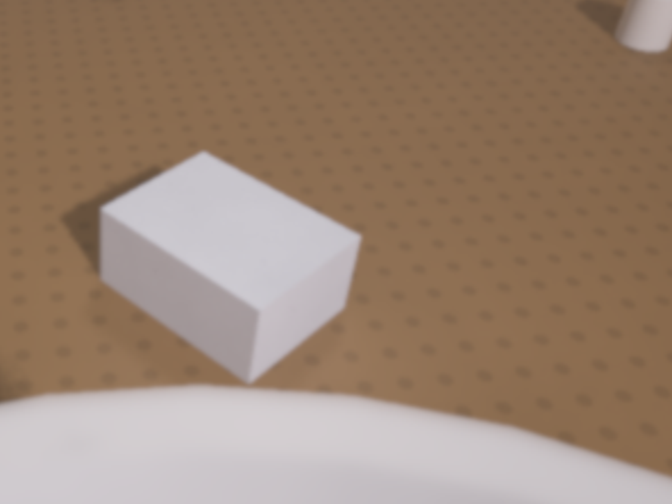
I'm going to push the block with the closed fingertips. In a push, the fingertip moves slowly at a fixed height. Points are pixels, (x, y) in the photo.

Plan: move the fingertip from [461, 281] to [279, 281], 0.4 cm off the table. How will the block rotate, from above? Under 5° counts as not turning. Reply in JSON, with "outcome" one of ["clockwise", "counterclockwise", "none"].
{"outcome": "clockwise"}
